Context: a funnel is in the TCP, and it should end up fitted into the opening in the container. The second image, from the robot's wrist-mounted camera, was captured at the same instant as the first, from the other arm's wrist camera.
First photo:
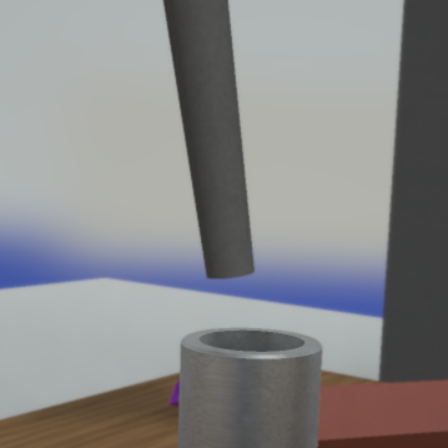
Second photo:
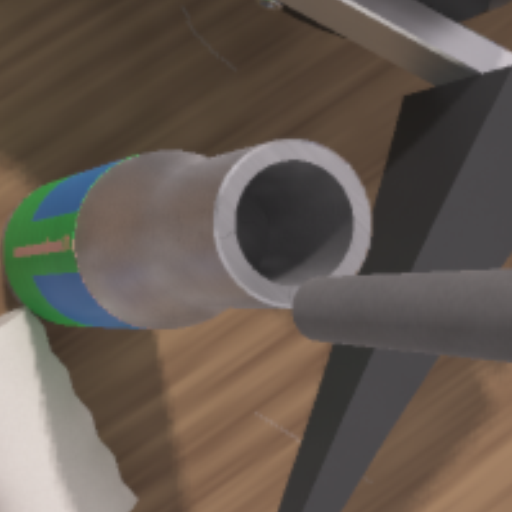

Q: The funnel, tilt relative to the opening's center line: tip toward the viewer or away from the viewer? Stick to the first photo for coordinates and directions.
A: Away
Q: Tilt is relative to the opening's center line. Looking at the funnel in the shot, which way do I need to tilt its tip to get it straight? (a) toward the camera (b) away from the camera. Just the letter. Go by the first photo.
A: a
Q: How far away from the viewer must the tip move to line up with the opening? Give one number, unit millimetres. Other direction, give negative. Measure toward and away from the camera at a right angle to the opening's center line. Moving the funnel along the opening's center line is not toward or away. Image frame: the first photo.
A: -9
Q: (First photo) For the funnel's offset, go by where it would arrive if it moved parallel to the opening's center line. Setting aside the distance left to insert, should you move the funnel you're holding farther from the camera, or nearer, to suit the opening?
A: Nearer
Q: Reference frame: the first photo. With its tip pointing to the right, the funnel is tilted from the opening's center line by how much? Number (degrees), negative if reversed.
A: 9
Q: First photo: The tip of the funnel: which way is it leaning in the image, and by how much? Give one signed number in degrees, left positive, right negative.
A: -9°
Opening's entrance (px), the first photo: [252, 340]
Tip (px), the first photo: [230, 274]
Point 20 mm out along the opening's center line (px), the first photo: [257, 191]
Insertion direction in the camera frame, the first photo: [-0.04, 0.98, 0.17]
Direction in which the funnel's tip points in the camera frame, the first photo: [0.11, 0.97, 0.22]
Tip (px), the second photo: [319, 309]
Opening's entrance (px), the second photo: [294, 223]
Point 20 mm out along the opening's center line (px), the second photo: [369, 213]
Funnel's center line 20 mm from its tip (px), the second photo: [430, 312]
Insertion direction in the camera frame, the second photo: [-0.24, 0.00, 0.97]
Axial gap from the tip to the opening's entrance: 8 mm
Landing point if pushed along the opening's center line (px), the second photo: [292, 309]
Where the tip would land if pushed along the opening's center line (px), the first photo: [228, 327]
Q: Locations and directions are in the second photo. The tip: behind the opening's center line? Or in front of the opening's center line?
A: In front
